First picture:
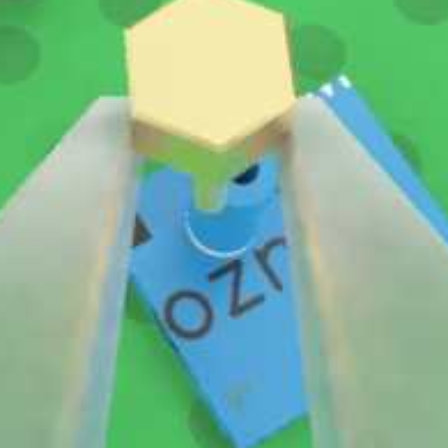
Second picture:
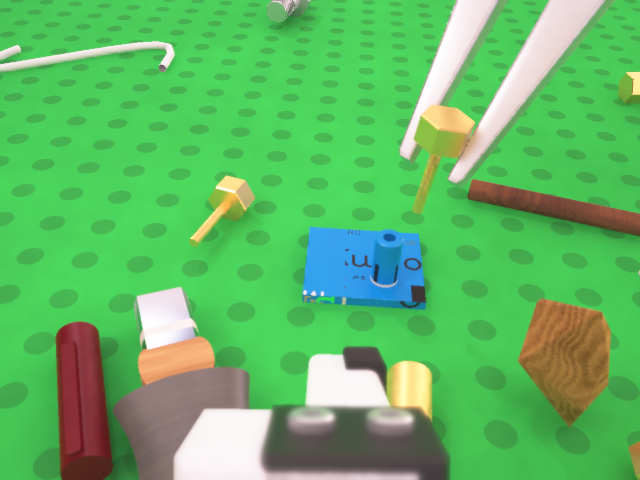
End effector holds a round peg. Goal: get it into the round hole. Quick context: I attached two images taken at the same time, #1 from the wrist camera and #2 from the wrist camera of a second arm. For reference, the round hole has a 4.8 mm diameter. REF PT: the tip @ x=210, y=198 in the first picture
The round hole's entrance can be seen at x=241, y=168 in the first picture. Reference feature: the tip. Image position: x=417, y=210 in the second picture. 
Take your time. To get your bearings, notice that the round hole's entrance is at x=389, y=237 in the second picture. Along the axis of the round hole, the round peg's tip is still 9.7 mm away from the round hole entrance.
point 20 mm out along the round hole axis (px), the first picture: x=265, y=101
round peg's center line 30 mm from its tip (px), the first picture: x=210, y=99
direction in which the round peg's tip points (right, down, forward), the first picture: [0.00, 0.37, 0.93]
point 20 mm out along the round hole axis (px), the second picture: x=395, y=192
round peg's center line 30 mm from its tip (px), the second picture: x=440, y=140
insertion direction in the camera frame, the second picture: [-0.04, 0.78, 0.62]
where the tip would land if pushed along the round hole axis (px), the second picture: x=413, y=231
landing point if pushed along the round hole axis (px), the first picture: x=201, y=226

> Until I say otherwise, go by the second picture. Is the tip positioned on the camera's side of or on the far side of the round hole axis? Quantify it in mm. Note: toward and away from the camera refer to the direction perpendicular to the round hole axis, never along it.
far side, 5.7 mm

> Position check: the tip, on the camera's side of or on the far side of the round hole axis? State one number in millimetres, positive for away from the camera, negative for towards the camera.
+5.7

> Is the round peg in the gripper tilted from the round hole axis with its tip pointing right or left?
left

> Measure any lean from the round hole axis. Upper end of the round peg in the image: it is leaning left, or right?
right

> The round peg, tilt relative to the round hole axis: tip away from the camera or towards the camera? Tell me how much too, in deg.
0°

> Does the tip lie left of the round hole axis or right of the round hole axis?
right
